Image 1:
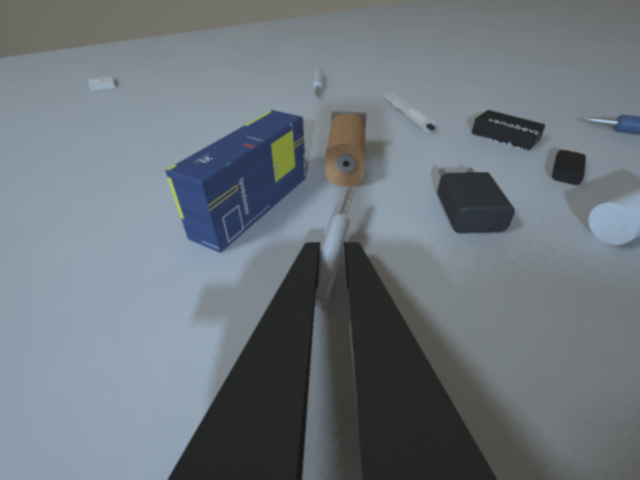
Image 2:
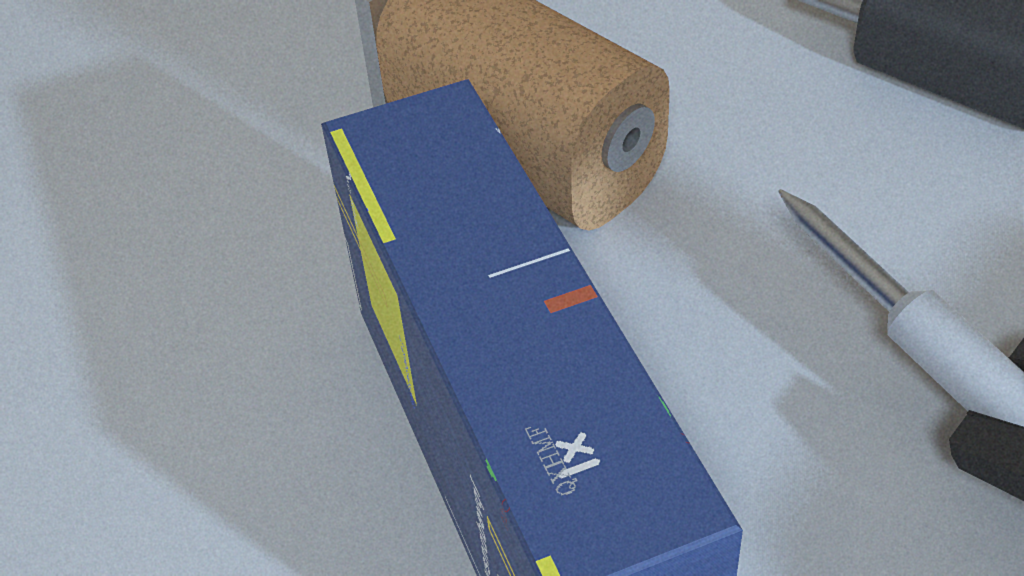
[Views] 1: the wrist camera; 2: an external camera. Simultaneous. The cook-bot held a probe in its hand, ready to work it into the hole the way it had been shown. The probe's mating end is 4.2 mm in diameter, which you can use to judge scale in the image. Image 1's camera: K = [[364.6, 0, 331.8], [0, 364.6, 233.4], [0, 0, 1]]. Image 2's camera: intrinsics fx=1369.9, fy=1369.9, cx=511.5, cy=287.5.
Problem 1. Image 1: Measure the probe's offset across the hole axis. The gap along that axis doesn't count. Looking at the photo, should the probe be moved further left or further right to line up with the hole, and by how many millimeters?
Further left, 5.0 mm
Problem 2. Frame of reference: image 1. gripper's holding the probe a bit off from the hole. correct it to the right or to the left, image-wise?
to the left
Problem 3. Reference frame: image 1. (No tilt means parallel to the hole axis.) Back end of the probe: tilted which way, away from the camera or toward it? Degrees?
Away from the camera, 8.9°
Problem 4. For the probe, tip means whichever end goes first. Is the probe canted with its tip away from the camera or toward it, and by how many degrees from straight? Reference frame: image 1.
Tip toward the camera, 8.9°
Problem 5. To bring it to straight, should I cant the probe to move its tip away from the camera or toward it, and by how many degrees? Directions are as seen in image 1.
Tip away from the camera, 8.9°
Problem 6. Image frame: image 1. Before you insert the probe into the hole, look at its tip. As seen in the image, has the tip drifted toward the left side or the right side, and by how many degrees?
The right side, 8.7 degrees
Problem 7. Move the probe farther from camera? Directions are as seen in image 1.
Yes
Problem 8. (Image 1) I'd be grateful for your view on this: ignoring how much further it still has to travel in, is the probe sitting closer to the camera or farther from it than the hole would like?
closer
